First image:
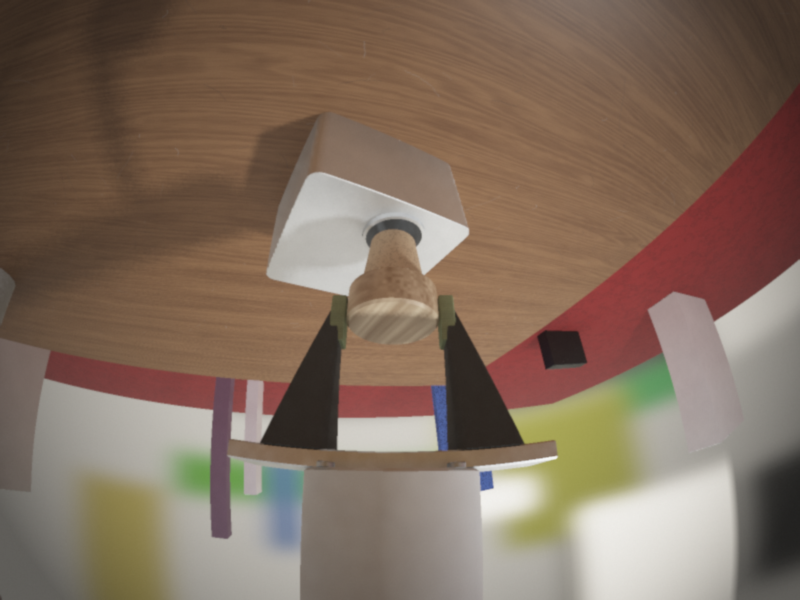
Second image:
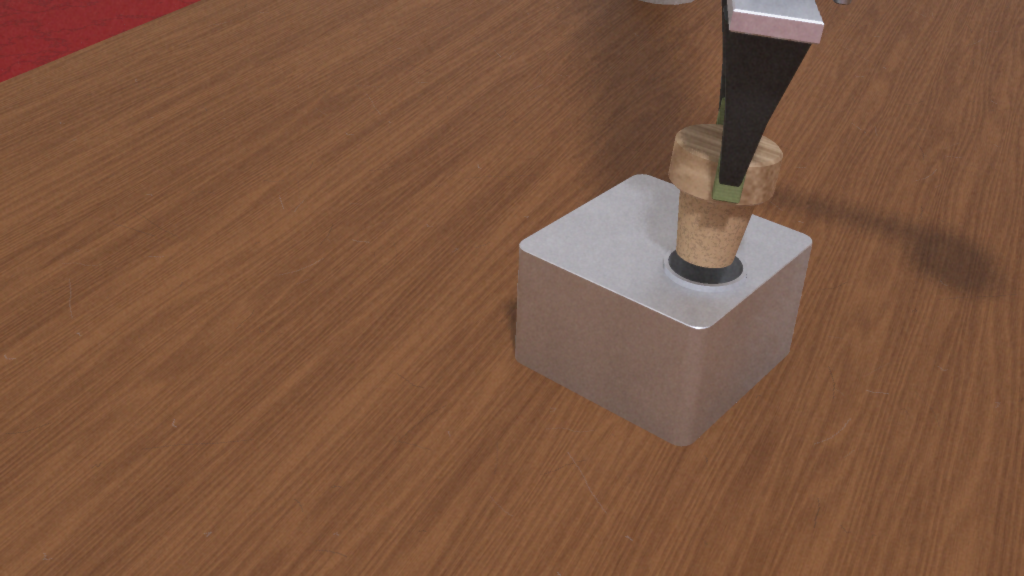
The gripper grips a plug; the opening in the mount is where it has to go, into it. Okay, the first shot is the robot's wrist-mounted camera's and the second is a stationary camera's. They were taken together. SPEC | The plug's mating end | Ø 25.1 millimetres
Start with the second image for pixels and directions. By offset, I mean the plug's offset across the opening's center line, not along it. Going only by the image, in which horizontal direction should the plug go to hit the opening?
Rightward

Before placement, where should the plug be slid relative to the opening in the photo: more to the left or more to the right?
It should be slid more to the right.

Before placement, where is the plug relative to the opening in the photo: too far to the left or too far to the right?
It's too far to the left.

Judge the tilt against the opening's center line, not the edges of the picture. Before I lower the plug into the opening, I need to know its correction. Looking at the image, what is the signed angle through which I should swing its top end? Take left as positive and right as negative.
3.6°

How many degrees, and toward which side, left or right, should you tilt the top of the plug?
3.6 degrees, left

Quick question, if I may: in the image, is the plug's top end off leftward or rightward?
It is off 3.6° rightward.

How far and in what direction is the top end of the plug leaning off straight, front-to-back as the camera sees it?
4.7° away from the camera

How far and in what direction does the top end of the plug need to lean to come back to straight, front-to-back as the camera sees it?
4.7° toward the camera

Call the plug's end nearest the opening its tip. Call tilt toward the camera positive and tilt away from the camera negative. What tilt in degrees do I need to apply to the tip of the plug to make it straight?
-4.7°
